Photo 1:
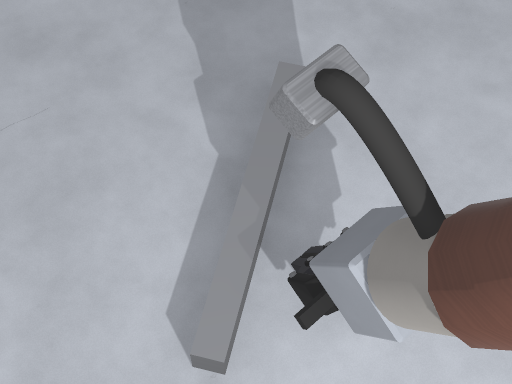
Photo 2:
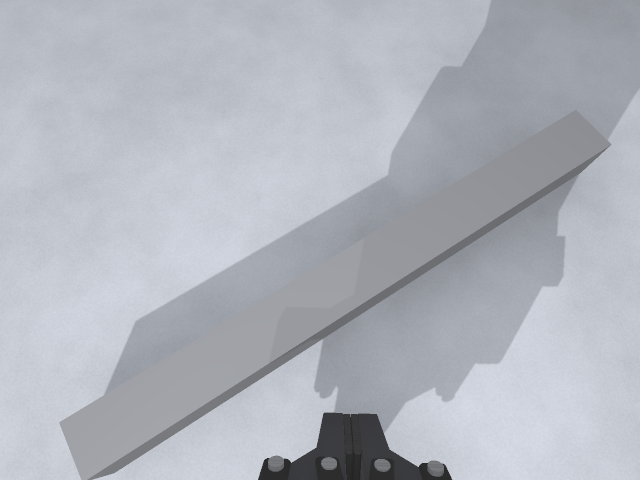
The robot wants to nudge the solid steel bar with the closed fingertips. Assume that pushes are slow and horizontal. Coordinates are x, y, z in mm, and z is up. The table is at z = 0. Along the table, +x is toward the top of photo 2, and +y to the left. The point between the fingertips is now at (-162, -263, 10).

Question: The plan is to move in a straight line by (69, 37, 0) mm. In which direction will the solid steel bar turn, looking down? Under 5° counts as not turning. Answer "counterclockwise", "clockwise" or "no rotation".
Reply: clockwise

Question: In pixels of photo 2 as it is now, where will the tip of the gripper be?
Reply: (253, 252)

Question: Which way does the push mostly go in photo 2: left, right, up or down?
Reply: up

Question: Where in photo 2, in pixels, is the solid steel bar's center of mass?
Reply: (364, 276)

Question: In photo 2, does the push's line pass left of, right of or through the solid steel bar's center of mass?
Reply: Left of it

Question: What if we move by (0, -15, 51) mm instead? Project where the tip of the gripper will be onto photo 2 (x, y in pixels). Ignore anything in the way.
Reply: (421, 450)

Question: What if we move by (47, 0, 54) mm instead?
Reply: (356, 261)

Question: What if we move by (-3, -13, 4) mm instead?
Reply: (389, 448)
